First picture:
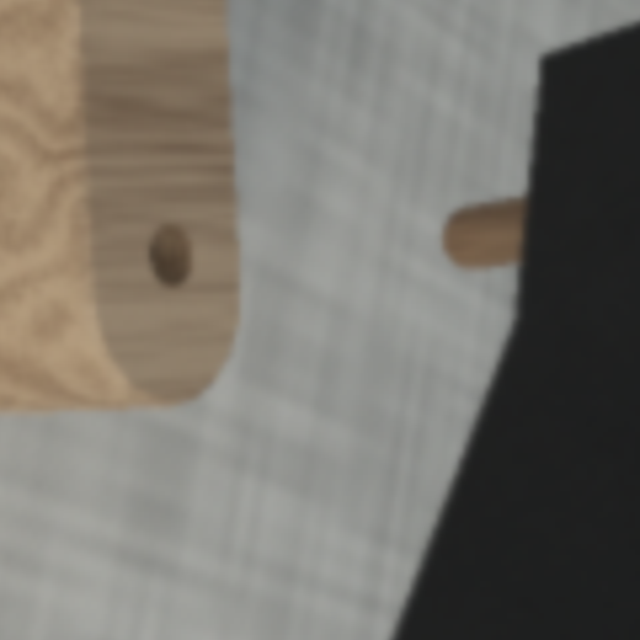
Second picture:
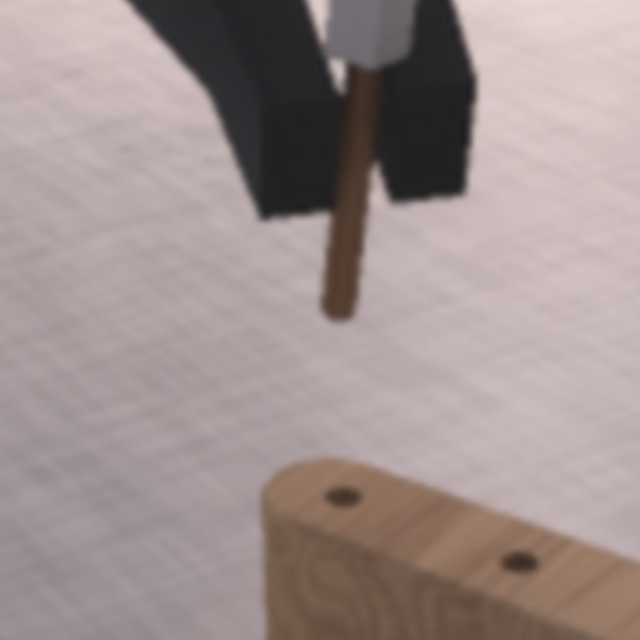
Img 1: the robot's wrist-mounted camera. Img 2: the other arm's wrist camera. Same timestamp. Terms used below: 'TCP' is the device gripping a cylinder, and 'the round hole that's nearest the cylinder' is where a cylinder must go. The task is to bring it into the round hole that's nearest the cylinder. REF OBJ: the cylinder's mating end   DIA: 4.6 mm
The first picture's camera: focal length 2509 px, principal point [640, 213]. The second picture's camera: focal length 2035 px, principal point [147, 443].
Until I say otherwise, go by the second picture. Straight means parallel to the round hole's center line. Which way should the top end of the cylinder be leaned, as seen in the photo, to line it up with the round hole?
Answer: Left
